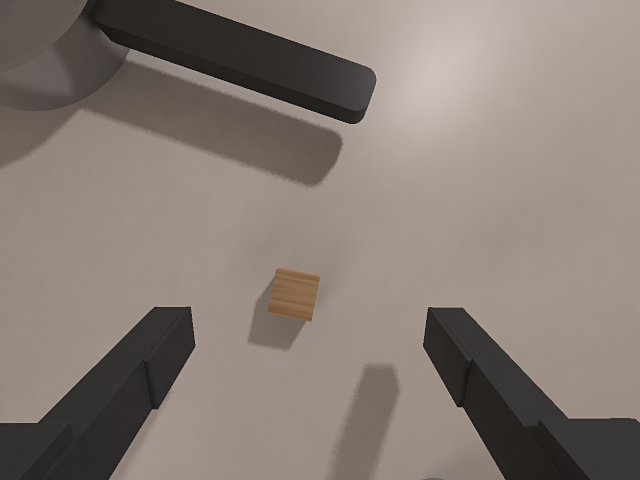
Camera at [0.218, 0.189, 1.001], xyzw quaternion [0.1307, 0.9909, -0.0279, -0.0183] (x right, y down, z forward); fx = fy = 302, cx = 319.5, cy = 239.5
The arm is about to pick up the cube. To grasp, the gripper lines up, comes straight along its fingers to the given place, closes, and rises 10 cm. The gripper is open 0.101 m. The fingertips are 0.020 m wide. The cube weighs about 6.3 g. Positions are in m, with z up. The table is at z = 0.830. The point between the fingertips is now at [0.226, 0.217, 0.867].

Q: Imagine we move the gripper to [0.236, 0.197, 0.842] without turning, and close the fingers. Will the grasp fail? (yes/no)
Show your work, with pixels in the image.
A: Open fingertips: [184, 281] and [378, 282]
Their height above the table: 0.012 m
Way in: clear.
The fingers overlap it by 0.014 m from their tips.
Width at the pads: 0.022 m
Once gripped, the pads press on it head-on.
Weight: about 6.3 g
Center of mass: [294, 292]
The pads can hold that.
Answer: no

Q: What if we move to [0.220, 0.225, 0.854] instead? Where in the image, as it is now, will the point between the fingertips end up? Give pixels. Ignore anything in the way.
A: [328, 332]

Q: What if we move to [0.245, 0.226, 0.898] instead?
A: [261, 389]

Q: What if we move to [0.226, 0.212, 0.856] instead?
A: [307, 310]

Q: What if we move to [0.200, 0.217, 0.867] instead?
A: [368, 310]

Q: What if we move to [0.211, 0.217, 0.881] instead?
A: [347, 324]

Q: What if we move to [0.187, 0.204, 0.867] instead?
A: [388, 272]

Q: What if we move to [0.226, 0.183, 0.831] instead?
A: [294, 251]
